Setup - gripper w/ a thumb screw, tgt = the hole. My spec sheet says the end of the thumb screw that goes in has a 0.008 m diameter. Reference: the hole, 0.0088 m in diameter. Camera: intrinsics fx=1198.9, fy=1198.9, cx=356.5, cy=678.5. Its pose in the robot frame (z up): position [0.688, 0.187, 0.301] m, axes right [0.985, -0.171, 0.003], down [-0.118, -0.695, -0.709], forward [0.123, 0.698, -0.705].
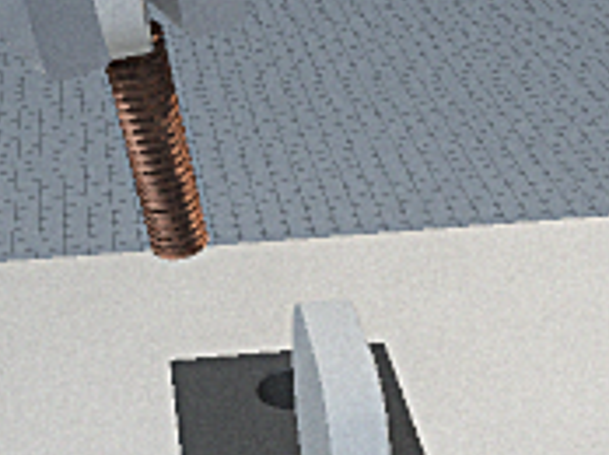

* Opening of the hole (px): (292, 387)
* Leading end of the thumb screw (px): (180, 245)
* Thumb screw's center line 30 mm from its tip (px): (123, 4)
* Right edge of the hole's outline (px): (329, 385)
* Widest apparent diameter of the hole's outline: 73 px
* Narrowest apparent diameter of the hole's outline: 40 px
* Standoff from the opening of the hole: 4 mm
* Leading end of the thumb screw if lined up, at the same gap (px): (291, 355)
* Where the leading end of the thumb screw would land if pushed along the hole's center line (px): (183, 275)
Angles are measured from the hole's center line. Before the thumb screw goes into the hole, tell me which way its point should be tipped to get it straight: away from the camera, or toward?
Toward
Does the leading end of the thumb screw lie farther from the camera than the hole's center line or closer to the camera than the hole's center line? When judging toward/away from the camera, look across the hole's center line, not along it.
Farther
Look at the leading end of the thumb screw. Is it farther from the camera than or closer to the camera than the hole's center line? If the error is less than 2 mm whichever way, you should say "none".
Farther
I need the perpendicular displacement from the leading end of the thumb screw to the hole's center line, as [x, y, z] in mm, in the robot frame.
[11.0, -30.0, -0.4]
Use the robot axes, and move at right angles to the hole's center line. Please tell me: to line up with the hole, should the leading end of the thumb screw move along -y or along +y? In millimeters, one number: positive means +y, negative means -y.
-30
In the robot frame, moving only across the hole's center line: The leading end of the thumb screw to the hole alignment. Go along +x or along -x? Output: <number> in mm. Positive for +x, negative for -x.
11
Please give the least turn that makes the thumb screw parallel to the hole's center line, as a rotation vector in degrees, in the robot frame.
[-2, 7, 0]
